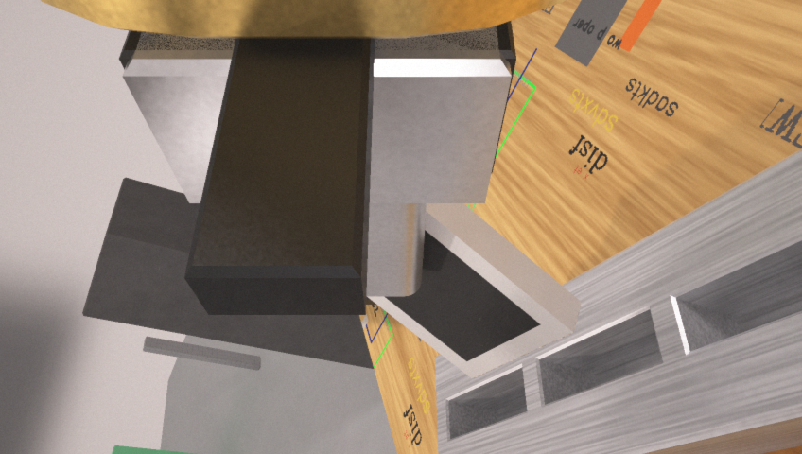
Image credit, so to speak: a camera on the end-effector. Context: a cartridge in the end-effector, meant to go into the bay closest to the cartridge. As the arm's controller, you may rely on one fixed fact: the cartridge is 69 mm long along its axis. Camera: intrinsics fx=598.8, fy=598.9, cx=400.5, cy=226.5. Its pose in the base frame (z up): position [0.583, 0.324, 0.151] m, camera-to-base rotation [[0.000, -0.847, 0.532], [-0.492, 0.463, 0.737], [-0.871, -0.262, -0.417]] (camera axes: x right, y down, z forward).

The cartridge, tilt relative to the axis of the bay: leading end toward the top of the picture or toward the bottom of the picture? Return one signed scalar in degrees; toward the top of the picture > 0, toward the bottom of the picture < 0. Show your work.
Leading end at (524,344)
20 mm back along its center line: (451,285)
If it were straight, that would be at (442,325)
The difference has a component of 42.1 px toward the top of the picture
At about 5.11 px/mm, that's 42.1 / 5.11 = 8.2 mm
Its tail end leans asin(8.2 / 20) = 24° that way, so its leading end points toward the bottom of the picture
=> -24
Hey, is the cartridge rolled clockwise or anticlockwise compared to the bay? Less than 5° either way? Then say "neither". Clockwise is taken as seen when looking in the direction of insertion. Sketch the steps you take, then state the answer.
Across its leading end, its midline runs from (520,357) to (528,332)
Matched to the bay, that would run from (520,357) to (528,332)
So it's rolled about 0°
=> neither
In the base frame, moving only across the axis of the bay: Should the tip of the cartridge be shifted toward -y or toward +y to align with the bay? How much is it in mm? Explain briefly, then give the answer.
Move toward the bottom of the picture ≈ 0.0 mm, along [-0.89, 0.45, 0.00]
Move further from the camera ≈ 2.5 mm, along [0.45, 0.89, 0.00]
y: 0.0 × 0.45 + 2.5 × 0.89 = 2.2 mm
=> 2.2 mm +y
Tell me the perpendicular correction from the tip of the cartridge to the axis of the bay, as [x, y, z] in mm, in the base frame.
[1.1, 2.3, 0.0]
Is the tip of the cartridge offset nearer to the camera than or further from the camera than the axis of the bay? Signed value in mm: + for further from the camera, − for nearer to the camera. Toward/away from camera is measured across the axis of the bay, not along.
-2.5
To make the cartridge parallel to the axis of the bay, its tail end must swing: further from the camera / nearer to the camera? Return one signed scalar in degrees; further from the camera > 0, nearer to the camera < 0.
-12
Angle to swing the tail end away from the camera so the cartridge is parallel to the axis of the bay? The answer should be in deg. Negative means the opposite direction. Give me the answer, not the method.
-12
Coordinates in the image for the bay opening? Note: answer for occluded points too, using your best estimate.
(591,360)
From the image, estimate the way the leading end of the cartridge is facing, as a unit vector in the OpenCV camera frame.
[0.77, 0.62, 0.14]
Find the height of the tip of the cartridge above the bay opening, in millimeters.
21.1
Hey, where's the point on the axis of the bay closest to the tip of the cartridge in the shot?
(517,342)
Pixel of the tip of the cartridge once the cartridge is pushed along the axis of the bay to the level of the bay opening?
(599,361)
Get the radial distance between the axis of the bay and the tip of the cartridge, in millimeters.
2.5
